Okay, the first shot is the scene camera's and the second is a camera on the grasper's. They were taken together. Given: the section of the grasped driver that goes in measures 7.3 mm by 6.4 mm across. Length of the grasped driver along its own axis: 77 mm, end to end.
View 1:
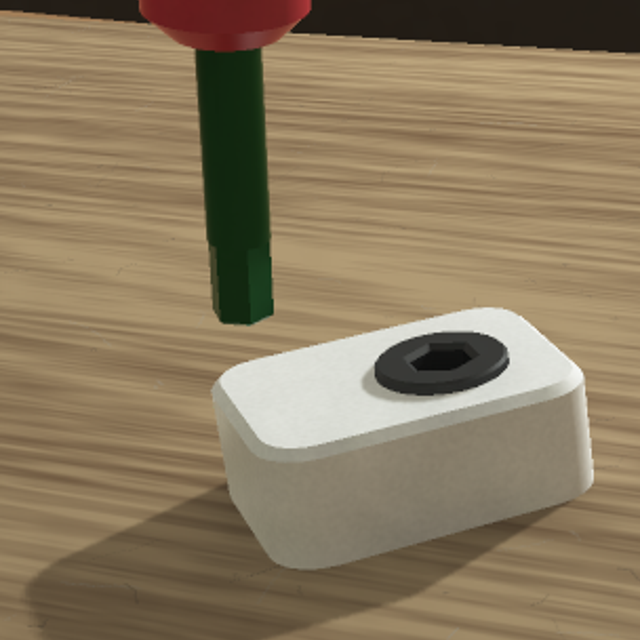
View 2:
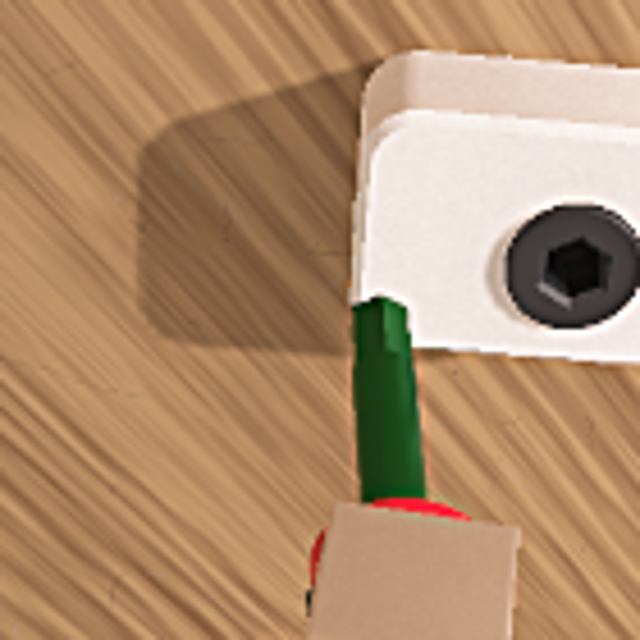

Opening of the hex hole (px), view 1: (440, 356)
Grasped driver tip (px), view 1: (243, 314)
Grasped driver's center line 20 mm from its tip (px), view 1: (234, 157)
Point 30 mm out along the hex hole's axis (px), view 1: (410, 126)
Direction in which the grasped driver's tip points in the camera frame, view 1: [-0.06, 0.88, 0.47]
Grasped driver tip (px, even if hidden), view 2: (378, 316)
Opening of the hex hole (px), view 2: (574, 272)
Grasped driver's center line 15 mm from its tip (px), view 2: (386, 406)
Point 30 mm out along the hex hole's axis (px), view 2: (591, 425)
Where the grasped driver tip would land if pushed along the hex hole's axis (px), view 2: (380, 261)
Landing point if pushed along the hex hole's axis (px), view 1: (258, 402)
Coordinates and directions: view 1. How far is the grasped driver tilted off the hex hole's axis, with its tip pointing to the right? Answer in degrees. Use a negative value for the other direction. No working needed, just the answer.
-6
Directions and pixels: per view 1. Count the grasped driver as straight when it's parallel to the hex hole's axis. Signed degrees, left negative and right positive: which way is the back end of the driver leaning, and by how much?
+6°
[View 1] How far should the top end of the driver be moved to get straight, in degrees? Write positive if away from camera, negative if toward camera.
+5°
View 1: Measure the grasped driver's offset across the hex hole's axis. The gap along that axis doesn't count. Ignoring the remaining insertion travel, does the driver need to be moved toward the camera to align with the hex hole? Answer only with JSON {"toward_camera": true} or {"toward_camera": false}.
{"toward_camera": false}
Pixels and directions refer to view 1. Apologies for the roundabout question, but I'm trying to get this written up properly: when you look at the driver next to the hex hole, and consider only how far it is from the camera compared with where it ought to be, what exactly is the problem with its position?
It's too close to the camera
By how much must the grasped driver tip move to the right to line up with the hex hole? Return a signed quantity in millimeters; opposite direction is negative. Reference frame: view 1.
22.6
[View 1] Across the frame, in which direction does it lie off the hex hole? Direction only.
left
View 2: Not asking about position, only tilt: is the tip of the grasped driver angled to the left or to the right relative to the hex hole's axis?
Left
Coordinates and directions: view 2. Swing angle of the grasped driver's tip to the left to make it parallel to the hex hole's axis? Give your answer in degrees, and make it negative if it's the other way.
-3
